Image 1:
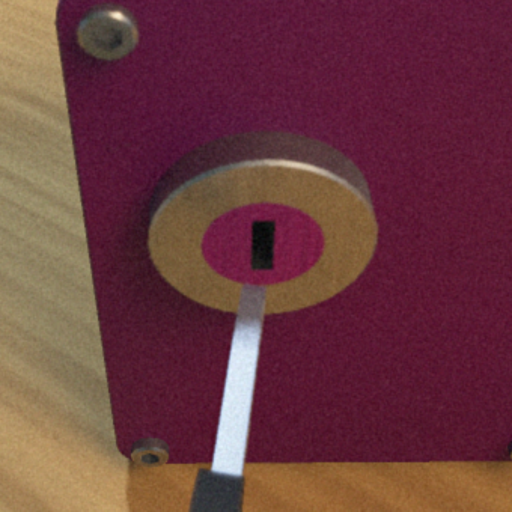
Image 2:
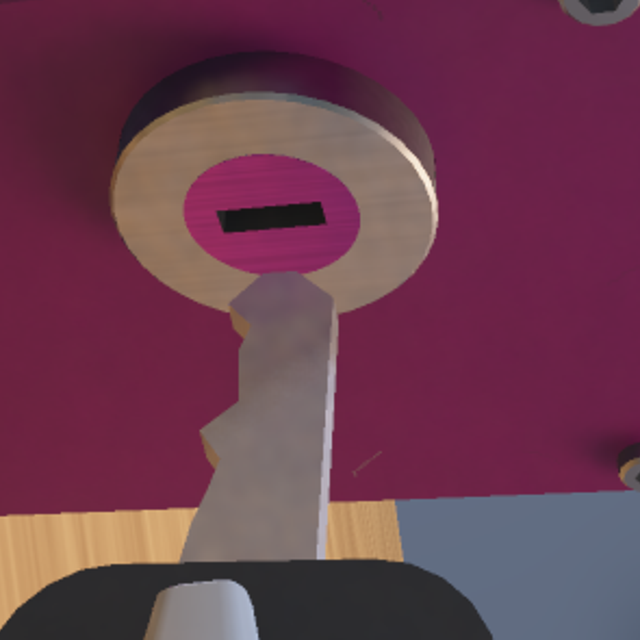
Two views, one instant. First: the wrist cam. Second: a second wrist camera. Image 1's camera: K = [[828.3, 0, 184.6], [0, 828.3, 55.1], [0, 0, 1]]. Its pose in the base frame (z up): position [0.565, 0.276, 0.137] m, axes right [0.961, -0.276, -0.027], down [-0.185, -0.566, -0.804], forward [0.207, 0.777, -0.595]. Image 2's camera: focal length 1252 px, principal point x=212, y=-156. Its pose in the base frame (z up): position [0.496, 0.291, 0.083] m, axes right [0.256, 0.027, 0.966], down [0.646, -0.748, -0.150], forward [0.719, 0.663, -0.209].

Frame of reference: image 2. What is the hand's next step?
Swing the held key's rear end 2° right and 10° away from the camera, pivoting on its leading end. Shift the held key 1.2 mm left and 1.8 mm away from the camera. Then guide it straight in.
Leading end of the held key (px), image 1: x=254, y=292
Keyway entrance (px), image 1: x=262, y=245
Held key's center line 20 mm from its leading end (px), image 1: x=228, y=476
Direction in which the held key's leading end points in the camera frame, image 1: [0.18, -0.58, 0.79]
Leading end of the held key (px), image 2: x=282, y=284
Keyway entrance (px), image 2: x=271, y=217
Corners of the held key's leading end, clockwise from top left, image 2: x=263, y=273, x=296, y=271, x=301, y=296, x=268, y=298
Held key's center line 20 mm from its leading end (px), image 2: x=254, y=518
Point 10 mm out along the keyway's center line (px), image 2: x=263, y=323
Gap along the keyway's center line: 7.9 mm
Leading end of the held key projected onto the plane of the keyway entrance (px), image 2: x=287, y=203
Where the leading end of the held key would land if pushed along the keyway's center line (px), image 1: x=250, y=236
